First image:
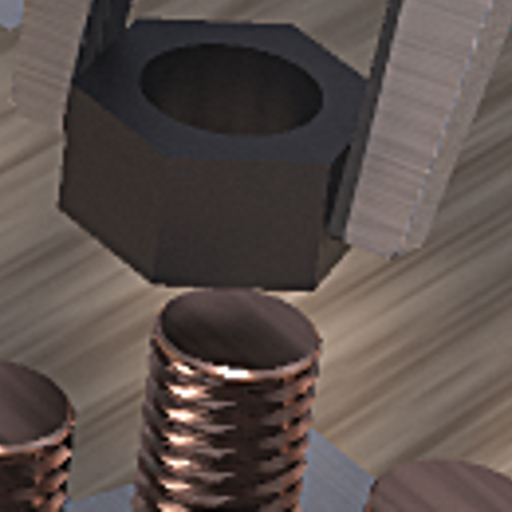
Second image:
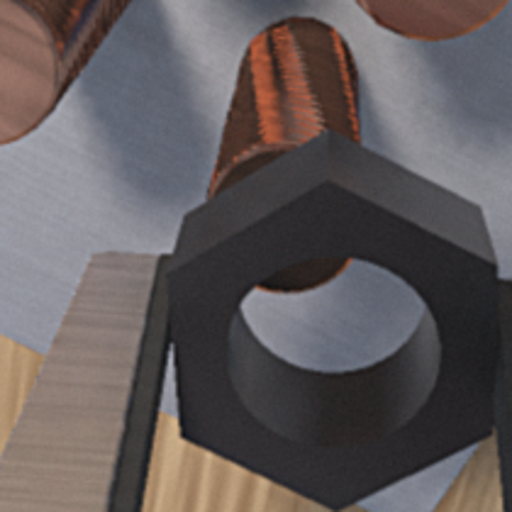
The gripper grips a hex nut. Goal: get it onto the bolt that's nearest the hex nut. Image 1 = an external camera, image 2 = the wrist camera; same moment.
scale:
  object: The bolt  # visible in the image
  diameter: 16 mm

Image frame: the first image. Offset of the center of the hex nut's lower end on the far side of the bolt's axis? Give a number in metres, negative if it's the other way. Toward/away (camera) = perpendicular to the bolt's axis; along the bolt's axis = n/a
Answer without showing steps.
+0.0043

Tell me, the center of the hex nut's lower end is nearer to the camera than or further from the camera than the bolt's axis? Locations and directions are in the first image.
Further
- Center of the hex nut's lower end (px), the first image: (215, 217)
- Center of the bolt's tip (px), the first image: (237, 328)
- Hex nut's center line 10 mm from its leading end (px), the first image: (227, 123)
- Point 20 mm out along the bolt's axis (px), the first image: (261, 140)
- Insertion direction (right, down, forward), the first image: [-0.07, 0.92, 0.40]
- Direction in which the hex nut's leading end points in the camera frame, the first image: [-0.07, 0.92, 0.40]
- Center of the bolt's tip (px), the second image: (284, 222)
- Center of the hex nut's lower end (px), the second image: (332, 287)
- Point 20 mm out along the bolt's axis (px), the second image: (275, 310)
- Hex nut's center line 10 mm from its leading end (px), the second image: (332, 336)
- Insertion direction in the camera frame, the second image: [0.10, -0.40, 0.91]
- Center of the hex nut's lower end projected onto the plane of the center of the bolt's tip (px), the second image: (332, 250)
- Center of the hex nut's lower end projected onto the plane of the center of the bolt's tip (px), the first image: (205, 299)

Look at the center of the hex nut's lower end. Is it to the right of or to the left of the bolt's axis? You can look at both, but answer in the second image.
Right

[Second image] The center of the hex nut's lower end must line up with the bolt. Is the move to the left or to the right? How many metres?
Left, 0.0047 m
